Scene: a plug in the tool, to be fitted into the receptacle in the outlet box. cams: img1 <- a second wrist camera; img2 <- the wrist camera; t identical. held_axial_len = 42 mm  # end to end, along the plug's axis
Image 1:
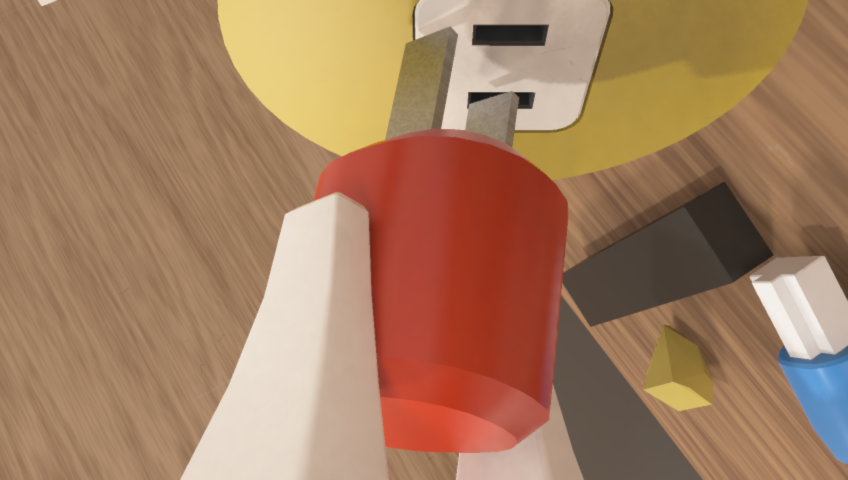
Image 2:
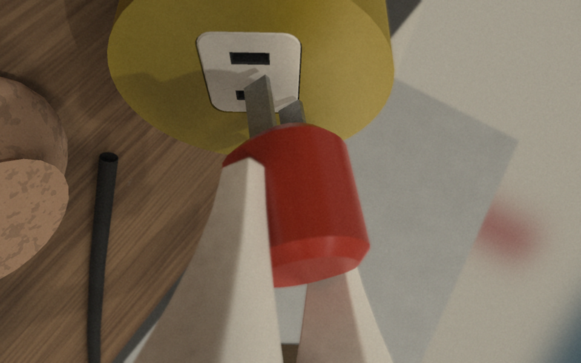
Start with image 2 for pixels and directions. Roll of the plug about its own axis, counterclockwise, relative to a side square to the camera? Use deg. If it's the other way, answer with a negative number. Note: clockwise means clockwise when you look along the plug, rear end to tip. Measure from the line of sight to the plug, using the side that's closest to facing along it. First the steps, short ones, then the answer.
Across its tip, its midline runs from (263, 100) to (284, 87)
Square to the camera, that would run from (260, 96) to (287, 92)
So it's rolled about 33° counterclockwise
Final answer: 33

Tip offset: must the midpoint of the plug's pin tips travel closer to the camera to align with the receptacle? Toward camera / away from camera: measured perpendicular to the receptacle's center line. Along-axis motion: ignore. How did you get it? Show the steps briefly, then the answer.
Image 2: tip at (274, 94), receptacle at (251, 78)
Image 1: tip at (464, 68), receptacle at (504, 69)
Let g be the gap along the axis, d the offset away from image 2's camera, and s the offset to the right in image 2
s ≈ 5.2 mm
In image 2 it looks 3.1 mm out along the axis: 0.77 g + 0.64 d - 0.02 s = 3.1
In image 1 it looks -0.4 mm out along the axis: 0.79 g - 0.6 d - 0.11 s = -0.4
Solving: g = 2.1 mm, d = 2.5 mm
Final answer: Yes

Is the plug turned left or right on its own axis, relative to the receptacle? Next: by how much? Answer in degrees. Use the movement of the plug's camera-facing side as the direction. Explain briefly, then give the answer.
Across its tip, its midline runs from (263, 100) to (284, 87)
Matched to the receptacle, that would run from (260, 95) to (287, 92)
So it's rolled about 37° left
Final answer: Left, 37 degrees

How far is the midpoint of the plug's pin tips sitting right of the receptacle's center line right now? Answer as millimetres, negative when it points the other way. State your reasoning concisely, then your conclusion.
Tip at (274, 94), receptacle at (251, 78)
Gap along the axis ≈ 2.1 mm
Pushed straight in, it lands at (274, 86)
Its miss has a component of 22.6 px right
Scale that way ≈ 4.32 px/mm
Offset = 22.6 / 4.32 = 5.2 mm
Final answer: 5.2

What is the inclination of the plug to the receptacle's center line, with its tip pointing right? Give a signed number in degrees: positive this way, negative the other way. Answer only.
-9

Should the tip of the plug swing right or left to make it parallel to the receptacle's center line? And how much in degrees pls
Right, 9 degrees

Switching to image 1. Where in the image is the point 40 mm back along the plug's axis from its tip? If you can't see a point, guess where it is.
(407, 402)

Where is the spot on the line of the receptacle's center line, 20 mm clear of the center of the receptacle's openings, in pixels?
(511, 216)

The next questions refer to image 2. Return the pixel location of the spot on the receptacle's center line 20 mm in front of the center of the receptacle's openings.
(247, 154)

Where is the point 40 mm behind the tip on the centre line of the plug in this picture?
(300, 261)

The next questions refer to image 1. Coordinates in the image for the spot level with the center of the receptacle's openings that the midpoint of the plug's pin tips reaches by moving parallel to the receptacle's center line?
(464, 54)
